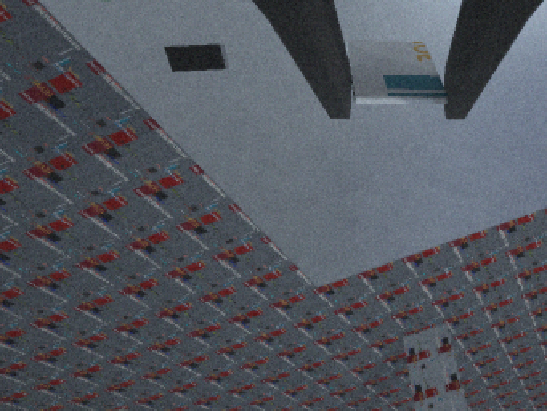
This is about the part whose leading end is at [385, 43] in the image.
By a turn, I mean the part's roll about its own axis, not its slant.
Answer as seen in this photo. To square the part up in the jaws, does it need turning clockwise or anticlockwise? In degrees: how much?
6° anticlockwise
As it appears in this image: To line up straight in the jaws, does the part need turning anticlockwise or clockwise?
Anticlockwise
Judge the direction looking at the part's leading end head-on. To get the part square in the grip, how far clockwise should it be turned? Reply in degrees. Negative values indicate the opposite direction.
6
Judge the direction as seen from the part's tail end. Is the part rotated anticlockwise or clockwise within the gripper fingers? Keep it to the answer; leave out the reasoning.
Clockwise
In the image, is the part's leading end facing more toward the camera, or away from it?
Away
